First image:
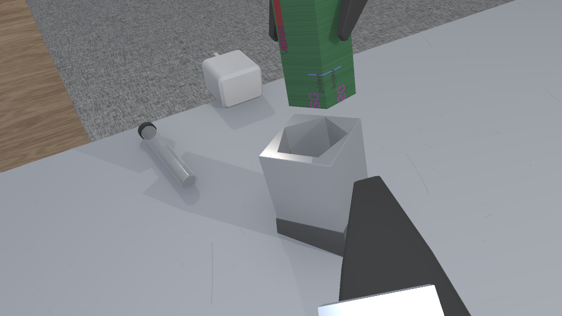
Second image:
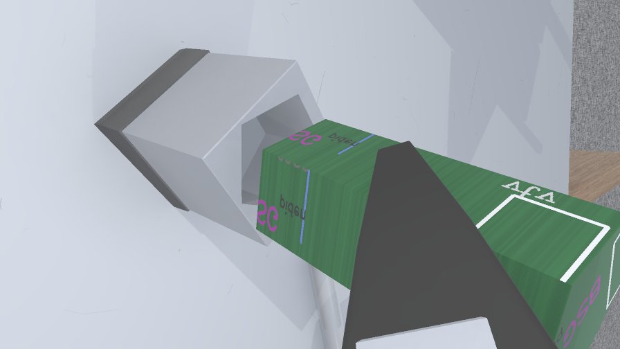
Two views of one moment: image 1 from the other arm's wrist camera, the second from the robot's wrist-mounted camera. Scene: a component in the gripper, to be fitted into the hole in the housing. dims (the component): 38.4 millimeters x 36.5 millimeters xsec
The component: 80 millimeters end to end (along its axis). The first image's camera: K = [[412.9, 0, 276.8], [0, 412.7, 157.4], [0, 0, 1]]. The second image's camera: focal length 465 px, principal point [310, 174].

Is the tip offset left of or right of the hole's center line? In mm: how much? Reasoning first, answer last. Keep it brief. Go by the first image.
Tip at [320, 95], hole at [310, 136]
Gap along the axis ≈ 21.9 mm
Pushed straight in, it lands at [326, 127]
Its miss has a component of 17.5 px right
Scale that way ≈ 1.67 px/mm
Offset = 17.5 / 1.67 = 10.5 mm
Final answer: 10.5 mm right

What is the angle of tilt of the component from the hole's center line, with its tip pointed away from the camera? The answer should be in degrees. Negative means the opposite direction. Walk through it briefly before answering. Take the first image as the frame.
If it were straight, the component would be seen about 62° from end-on
It's seen about 68° from end-on
Its rear end leans 68 - 62 = 6° away from the camera, so its tip points towards the camera
Final answer: -6

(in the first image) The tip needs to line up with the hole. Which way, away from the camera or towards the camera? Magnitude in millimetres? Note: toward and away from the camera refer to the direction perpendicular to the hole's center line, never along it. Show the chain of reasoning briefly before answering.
The first image: tip at [320, 95], hole at [310, 136]
The second image: tip at [303, 182], hole at [282, 156]
Let g be the gap along the axis, d the offset away from the first image's camera, and s the offset to the right in the first image
s ≈ 10.5 mm
In the first image it looks 21.9 mm out along the axis: 0.84 g + 0.54 d - 0.01 s = 21.9
In the second image it looks 5.8 mm across the axis (down is positive): 1.0 d - 0.08 s = 5.8
Solving: g = 21.9 mm, d = 6.6 mm
Final answer: 6.6 mm towards

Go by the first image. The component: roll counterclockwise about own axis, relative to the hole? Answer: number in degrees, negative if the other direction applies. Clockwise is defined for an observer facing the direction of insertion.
-2

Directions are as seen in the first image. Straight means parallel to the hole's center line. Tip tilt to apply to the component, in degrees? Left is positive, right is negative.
-3°

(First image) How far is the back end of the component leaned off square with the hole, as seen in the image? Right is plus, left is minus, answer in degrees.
3°
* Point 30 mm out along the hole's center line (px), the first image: [300, 92]
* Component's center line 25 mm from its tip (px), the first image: [315, 53]
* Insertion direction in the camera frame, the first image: [0.22, 0.79, 0.57]
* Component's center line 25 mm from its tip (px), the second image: [364, 211]
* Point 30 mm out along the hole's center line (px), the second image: [349, 175]
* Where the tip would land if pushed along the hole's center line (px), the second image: [255, 167]
